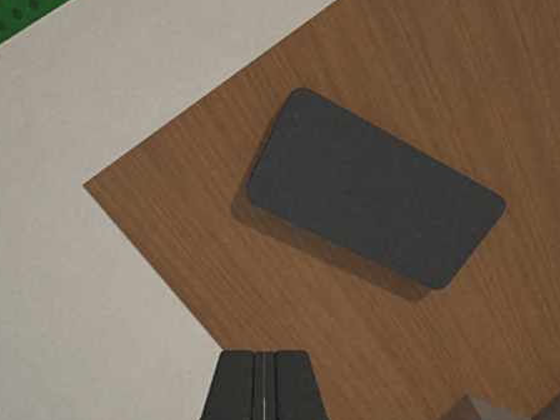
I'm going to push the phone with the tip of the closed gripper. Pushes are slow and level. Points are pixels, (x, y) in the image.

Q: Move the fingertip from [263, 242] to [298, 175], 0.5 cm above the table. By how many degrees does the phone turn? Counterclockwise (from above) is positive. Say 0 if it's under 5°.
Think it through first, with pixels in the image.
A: In the image, it goes mostly up.
The center of mass is at [375, 198].
The push's line passes left of the center of mass.
Pushing up, left of the center of mass, turns it clockwise.
Answer: -20
